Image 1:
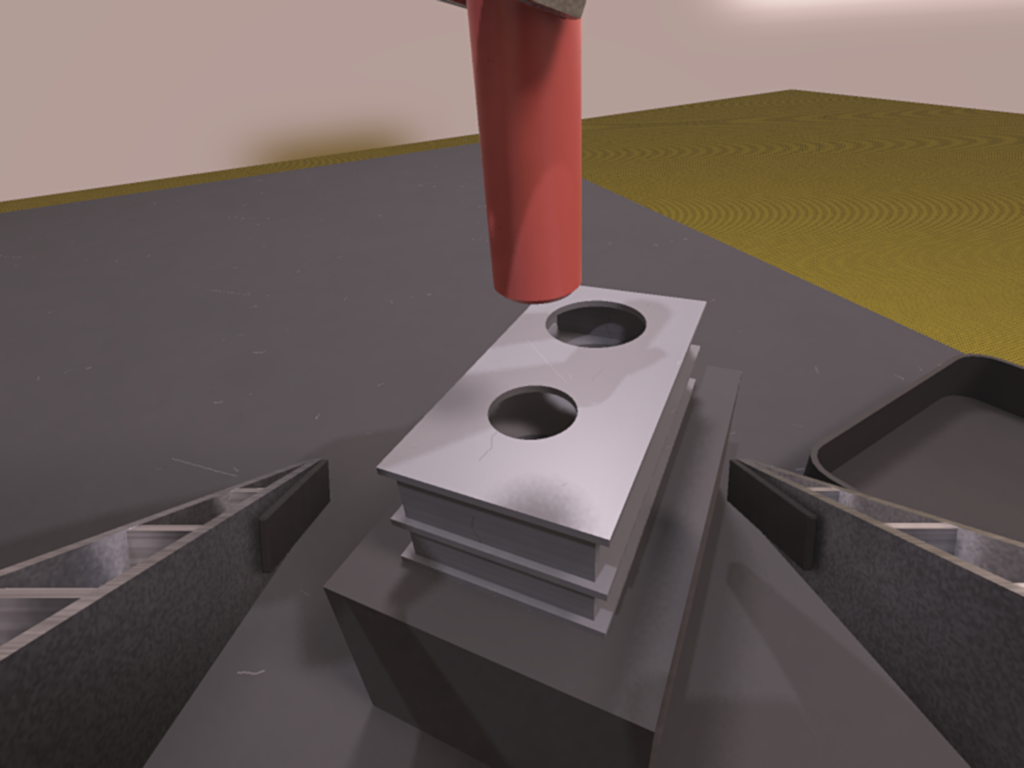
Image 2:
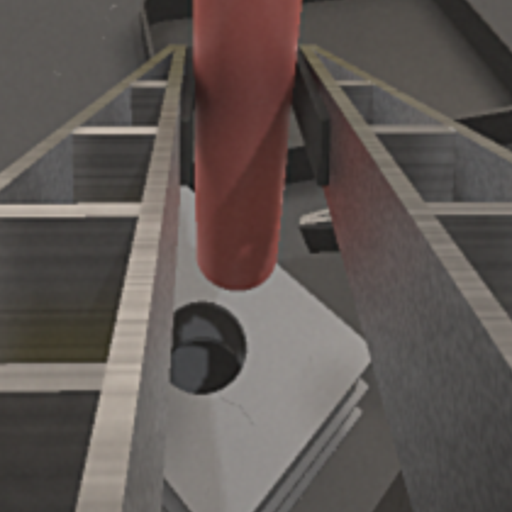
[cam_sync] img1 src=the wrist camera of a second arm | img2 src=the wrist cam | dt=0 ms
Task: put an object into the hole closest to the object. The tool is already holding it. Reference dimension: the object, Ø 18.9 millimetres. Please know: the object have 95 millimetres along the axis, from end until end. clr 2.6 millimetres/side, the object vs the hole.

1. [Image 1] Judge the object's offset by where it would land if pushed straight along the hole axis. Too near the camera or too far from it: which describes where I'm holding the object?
Too near the camera.
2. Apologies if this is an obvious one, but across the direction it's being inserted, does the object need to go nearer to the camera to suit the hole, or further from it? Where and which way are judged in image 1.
further
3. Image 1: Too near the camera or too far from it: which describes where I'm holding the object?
Too near the camera.
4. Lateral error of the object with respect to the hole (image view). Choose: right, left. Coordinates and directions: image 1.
Right
